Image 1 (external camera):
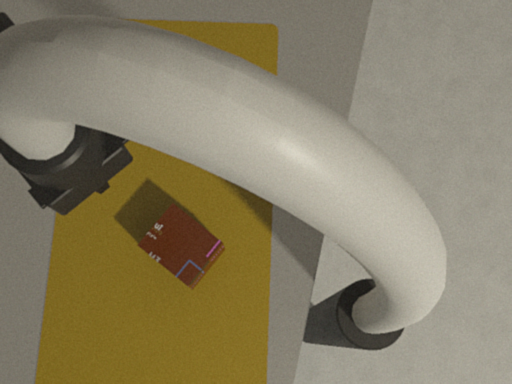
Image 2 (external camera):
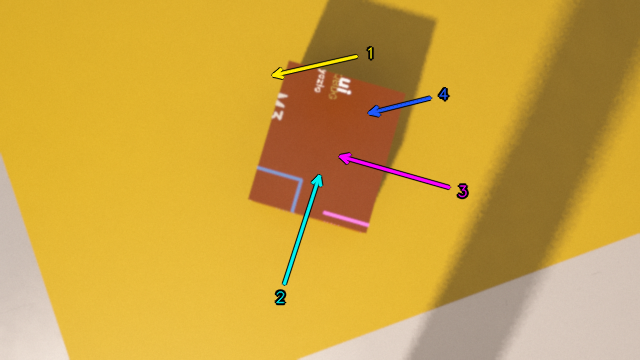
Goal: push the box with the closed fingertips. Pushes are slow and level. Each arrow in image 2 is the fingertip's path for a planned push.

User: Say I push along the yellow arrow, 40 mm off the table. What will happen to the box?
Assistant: It slides, and turns counterclockwise by about 20° (seen from above).

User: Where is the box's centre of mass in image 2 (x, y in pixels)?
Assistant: [326, 151]
